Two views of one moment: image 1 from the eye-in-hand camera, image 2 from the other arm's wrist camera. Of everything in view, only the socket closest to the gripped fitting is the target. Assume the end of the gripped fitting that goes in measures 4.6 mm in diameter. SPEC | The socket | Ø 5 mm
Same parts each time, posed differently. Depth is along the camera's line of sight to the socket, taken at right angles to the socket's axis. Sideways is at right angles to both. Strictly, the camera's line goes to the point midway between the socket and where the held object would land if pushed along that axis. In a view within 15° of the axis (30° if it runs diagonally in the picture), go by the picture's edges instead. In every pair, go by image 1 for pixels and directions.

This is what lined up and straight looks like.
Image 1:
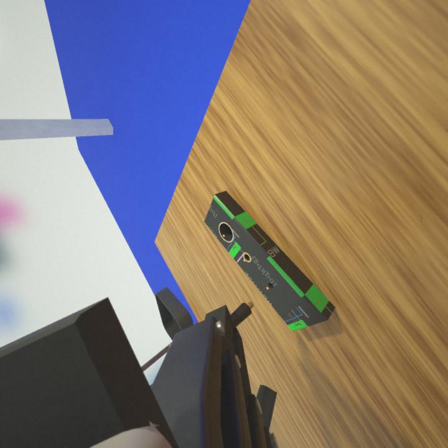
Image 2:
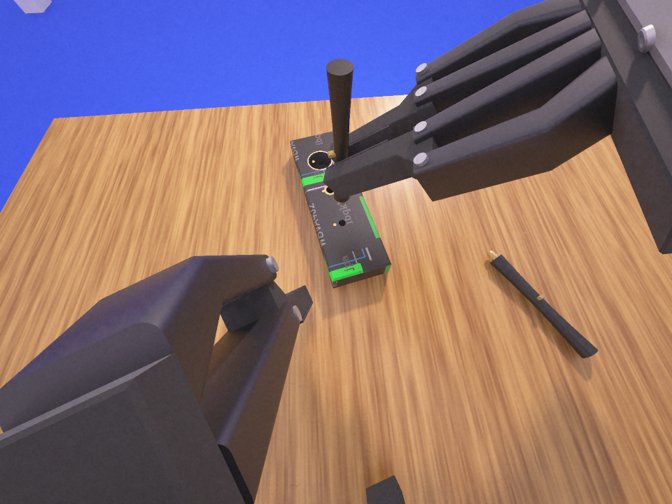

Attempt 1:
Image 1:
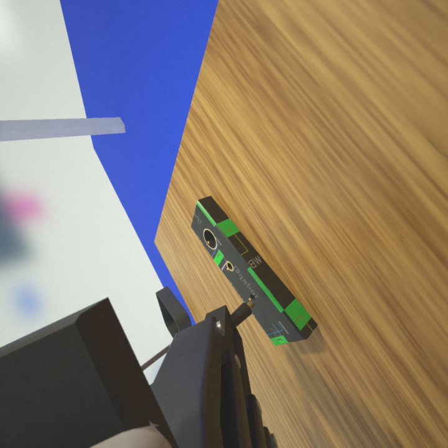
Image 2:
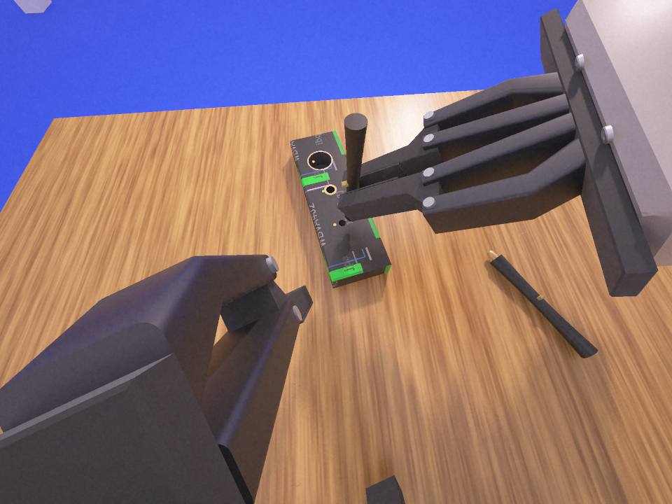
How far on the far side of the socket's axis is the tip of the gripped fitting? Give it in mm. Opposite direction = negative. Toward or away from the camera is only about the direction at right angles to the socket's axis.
-5.4
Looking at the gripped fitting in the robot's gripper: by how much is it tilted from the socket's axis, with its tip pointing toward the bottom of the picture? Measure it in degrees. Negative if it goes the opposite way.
-2
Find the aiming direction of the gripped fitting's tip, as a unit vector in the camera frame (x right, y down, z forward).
[0.75, -0.37, 0.55]
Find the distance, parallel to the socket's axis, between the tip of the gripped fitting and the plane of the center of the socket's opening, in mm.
6.3 mm

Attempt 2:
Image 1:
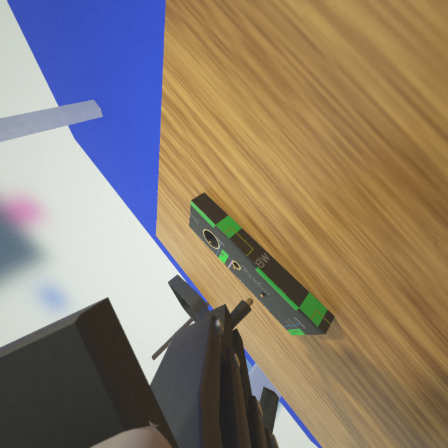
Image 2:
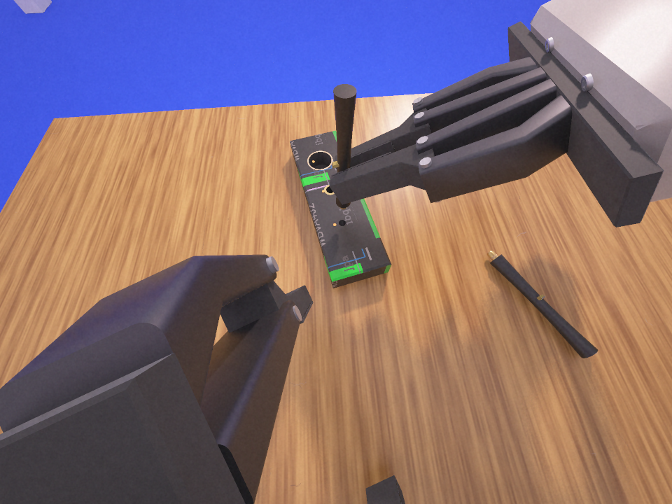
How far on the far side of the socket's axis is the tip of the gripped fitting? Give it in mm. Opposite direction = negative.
-2.6
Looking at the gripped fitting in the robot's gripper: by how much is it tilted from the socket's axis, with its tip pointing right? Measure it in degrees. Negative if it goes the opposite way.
1
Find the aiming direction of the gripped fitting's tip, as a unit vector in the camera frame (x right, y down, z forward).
[0.71, -0.50, 0.49]
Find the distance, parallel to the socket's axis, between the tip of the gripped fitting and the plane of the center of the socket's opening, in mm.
11.0 mm
